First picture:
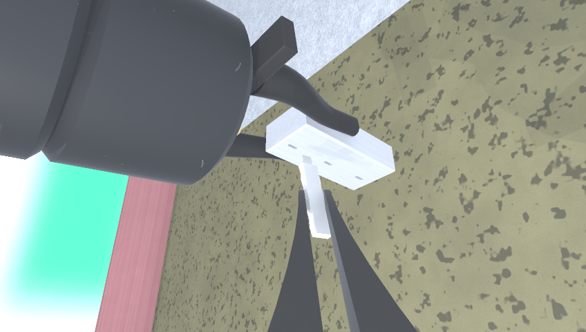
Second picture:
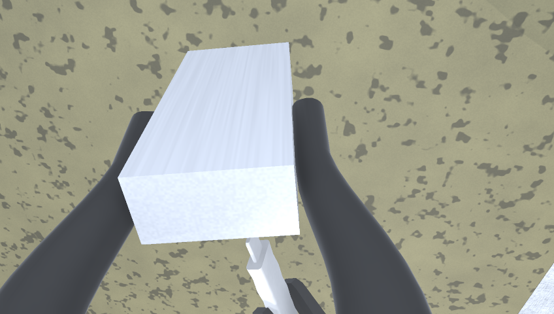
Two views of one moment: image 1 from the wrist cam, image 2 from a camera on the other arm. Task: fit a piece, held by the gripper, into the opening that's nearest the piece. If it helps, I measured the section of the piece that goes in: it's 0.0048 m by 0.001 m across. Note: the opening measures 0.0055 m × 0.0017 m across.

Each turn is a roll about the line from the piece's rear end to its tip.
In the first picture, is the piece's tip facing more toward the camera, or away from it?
Away
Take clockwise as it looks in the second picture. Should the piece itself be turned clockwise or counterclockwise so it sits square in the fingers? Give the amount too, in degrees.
28° clockwise
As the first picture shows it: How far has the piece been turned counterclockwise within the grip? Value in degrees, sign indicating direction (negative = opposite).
-28
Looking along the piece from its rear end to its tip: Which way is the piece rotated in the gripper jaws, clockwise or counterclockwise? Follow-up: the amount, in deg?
28° clockwise
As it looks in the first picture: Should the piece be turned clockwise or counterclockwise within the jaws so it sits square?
Counterclockwise
